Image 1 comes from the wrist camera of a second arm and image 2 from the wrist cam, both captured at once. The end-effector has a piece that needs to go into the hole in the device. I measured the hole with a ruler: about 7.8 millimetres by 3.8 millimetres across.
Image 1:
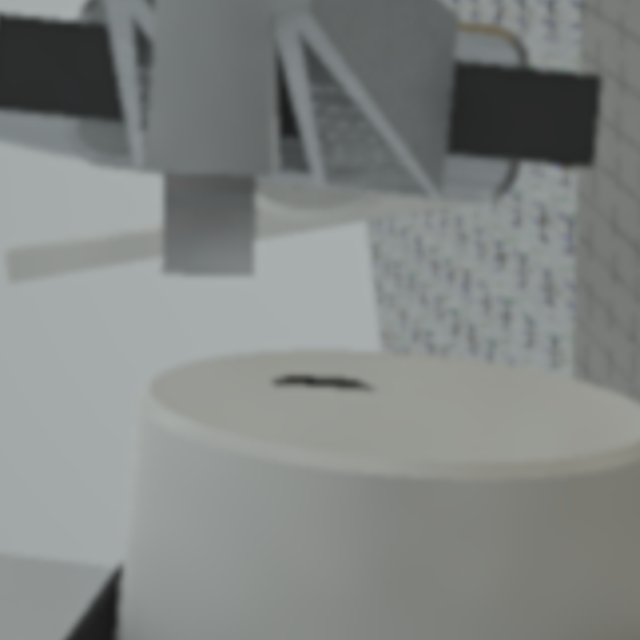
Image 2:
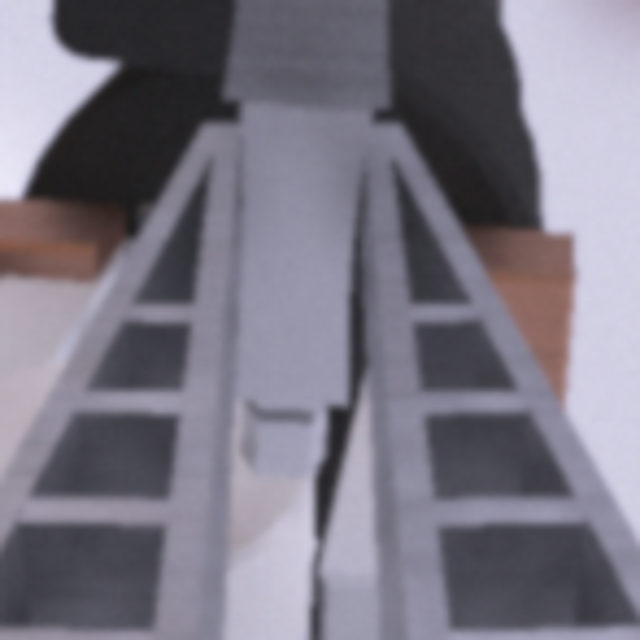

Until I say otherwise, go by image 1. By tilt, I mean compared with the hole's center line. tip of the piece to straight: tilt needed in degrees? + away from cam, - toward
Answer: -5°
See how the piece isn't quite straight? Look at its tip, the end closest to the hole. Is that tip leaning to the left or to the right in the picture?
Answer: Right
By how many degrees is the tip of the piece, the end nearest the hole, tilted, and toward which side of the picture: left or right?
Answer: 3° to the right
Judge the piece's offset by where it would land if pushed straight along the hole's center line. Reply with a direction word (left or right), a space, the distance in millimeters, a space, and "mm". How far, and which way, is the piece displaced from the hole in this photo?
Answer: left 8.8 mm
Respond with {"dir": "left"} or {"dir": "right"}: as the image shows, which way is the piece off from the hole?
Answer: {"dir": "left"}
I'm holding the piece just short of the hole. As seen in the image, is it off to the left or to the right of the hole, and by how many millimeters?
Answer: To the left, 8.8 mm
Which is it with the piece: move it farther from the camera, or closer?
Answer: Move it closer to the camera, 7.6 mm.
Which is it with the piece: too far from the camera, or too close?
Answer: Too far from the camera, 7.6 mm.
